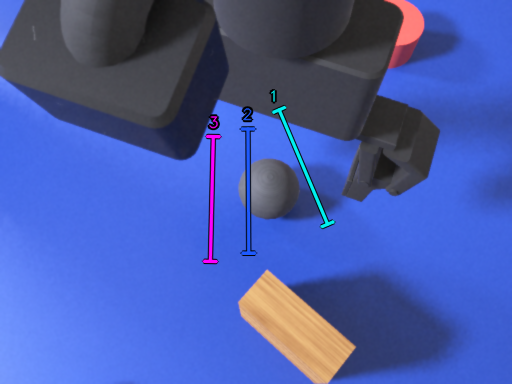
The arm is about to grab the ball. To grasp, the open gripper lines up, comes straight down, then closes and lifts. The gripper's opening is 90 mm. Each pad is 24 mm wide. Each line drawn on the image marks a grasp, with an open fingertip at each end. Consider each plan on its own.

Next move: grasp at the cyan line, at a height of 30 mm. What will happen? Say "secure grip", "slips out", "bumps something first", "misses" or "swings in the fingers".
slips out

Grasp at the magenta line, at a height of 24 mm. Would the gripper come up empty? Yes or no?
Yes
